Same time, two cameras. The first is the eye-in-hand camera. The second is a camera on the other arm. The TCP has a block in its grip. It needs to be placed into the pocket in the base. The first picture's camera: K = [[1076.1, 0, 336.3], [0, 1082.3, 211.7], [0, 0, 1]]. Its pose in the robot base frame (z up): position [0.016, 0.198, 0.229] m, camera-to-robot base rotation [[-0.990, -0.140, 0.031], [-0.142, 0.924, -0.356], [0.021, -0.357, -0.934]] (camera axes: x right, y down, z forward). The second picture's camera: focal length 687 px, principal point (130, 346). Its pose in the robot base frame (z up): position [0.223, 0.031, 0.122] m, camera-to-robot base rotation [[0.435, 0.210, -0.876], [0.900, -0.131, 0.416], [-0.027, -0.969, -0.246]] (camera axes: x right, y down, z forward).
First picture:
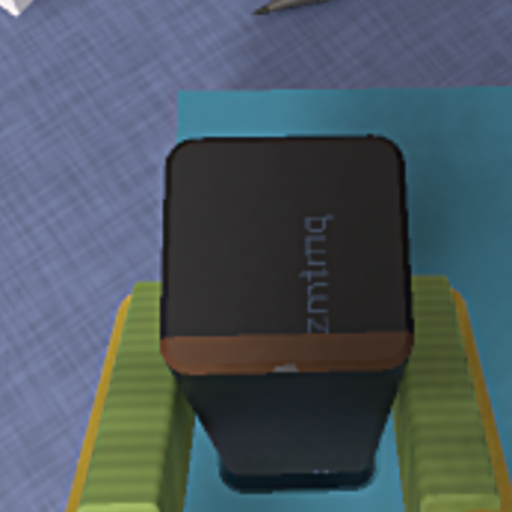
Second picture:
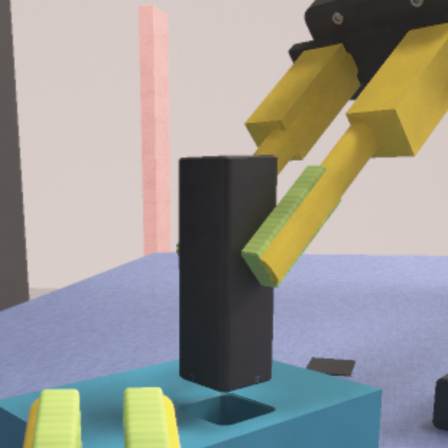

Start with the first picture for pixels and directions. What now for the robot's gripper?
It's lined up and straight, so guide it straight in.
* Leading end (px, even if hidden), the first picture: (298, 397)
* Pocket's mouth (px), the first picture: (298, 410)
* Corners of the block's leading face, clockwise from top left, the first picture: (228, 330), (365, 327), (370, 466), (227, 470)
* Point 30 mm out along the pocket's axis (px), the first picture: (296, 373)
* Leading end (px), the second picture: (225, 378)
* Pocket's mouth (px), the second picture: (225, 407)
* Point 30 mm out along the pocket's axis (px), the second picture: (225, 327)
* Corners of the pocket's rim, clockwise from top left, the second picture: (173, 406), (226, 391), (278, 409), (223, 426)
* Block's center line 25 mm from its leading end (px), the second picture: (225, 310)
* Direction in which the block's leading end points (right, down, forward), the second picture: [0.02, 0.97, 0.25]
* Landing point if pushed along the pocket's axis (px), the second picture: (224, 407)
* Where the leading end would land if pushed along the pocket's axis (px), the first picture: (298, 409)
